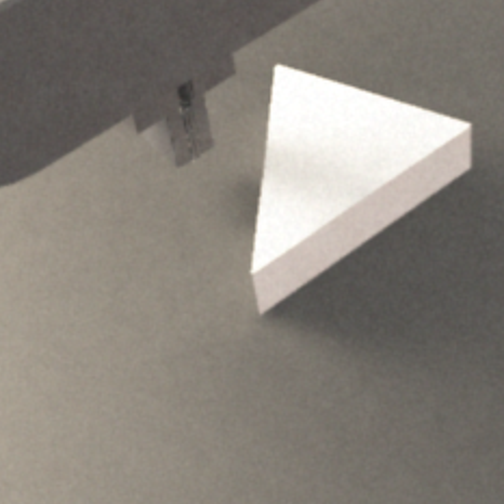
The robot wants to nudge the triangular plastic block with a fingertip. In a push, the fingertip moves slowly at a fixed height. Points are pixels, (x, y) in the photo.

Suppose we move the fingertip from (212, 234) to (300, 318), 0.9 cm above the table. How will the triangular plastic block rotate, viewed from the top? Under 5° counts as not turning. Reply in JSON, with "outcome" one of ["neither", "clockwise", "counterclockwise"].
{"outcome": "counterclockwise"}
